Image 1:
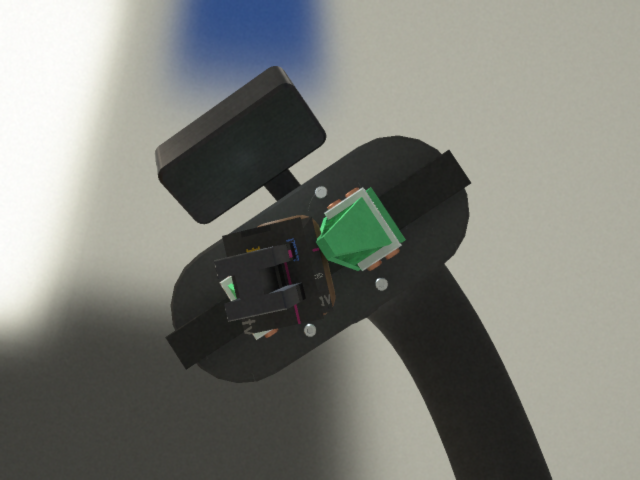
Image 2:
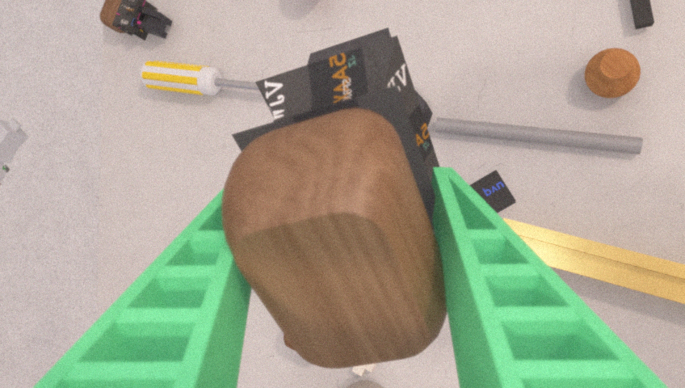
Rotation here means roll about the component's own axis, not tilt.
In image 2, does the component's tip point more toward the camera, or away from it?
away
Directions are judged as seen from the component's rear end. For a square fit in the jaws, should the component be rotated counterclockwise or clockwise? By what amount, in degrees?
20° clockwise
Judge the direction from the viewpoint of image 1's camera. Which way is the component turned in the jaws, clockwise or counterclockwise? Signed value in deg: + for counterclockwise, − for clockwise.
-20
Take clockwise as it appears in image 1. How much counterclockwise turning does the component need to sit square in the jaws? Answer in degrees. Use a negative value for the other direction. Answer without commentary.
20
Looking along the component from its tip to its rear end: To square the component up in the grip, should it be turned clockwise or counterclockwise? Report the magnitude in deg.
20° counterclockwise
